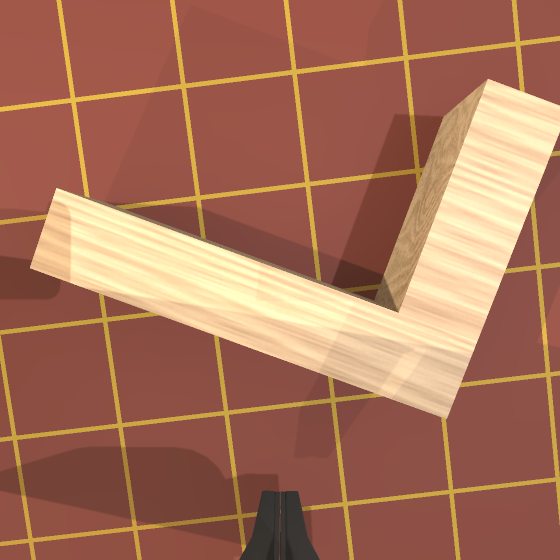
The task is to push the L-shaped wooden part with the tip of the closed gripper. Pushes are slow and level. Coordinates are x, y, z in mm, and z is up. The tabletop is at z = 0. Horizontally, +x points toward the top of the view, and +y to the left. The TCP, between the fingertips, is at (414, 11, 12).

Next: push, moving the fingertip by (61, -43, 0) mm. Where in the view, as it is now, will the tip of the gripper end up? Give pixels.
(417, 322)

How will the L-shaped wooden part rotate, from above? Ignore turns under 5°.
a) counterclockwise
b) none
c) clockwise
a
